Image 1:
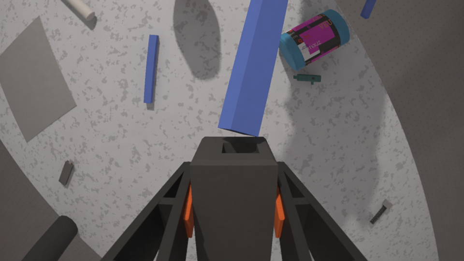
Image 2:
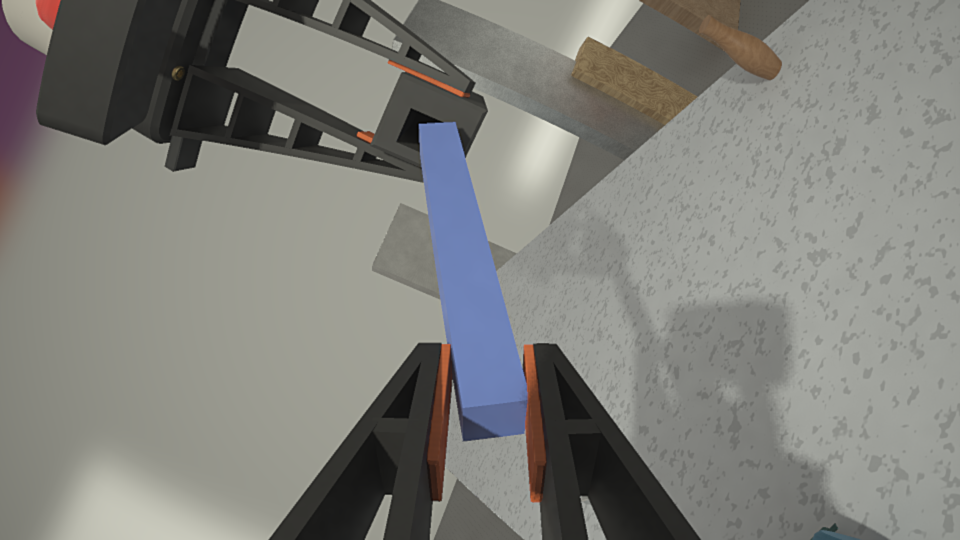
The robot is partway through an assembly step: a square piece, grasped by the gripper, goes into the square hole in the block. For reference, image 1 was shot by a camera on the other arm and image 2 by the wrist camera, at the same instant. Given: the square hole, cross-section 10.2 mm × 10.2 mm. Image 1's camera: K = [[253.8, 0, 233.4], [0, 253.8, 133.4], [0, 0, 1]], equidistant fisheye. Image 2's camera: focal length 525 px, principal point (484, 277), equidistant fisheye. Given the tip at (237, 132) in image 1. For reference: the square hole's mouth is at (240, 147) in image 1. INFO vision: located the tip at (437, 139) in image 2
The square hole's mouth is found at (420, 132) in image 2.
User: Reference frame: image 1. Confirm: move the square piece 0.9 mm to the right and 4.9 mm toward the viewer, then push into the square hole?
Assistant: Not yet. Tilt the square piece's rear end 13.4° to the left and 16.3° toward the viewer, pivoting on its tip. Twist it 25.2° clockwise, as seen from its rear end. Then make that move, and push it straight in.
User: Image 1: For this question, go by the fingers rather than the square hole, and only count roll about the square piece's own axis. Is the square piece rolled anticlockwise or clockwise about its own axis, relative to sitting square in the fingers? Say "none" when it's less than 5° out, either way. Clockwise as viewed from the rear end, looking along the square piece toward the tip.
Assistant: none
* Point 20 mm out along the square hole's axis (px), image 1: (240, 77)
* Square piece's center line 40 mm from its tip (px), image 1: (265, 16)
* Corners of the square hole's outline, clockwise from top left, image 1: (223, 142), (256, 142), (259, 153), (221, 153)
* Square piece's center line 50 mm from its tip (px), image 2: (462, 263)
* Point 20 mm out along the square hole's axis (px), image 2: (412, 144)
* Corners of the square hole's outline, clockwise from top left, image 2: (410, 107), (445, 123), (430, 156), (395, 142)
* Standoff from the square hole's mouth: 3.4 mm
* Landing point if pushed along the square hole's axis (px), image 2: (438, 137)
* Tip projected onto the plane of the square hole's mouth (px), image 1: (237, 143)
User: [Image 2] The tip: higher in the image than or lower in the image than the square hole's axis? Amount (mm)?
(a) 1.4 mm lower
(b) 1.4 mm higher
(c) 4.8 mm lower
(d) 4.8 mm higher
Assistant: a
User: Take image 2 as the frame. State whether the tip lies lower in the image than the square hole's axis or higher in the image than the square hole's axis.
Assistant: Lower
